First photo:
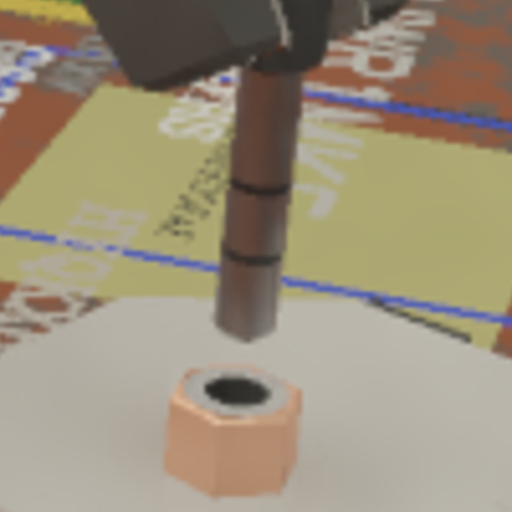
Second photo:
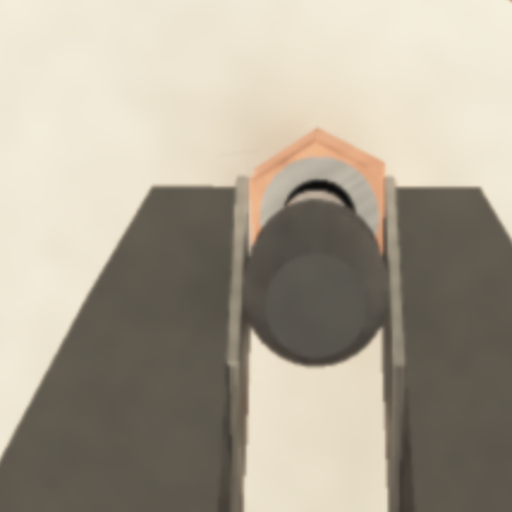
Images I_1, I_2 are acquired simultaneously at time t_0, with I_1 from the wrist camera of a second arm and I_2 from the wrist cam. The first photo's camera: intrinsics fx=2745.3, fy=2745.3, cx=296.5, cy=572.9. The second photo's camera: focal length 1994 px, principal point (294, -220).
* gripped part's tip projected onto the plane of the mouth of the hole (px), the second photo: (318, 216)
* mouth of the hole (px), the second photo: (319, 216)
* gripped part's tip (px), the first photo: (243, 331)
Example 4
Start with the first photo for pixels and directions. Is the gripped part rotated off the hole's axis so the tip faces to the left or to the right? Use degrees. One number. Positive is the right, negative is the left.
-1
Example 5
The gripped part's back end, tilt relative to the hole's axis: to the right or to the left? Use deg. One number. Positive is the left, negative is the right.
-1
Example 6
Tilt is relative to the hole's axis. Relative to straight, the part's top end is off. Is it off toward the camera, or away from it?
toward
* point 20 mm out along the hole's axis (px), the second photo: (312, 252)
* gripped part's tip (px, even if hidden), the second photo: (315, 227)
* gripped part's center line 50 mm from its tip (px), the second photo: (315, 304)
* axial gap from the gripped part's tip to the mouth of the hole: 6.8 mm
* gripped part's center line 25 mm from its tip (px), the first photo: (269, 100)
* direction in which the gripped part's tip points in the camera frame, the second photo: [0.01, 0.13, 0.99]
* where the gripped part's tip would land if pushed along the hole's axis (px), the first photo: (238, 391)
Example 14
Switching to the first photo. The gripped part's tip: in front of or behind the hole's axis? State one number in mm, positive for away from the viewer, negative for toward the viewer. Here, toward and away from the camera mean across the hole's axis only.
0.0
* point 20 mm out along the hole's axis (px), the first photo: (253, 209)
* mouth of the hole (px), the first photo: (236, 391)
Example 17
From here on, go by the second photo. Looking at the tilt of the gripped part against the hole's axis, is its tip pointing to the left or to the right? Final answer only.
left
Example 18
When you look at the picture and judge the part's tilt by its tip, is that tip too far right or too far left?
The tip is too far left.
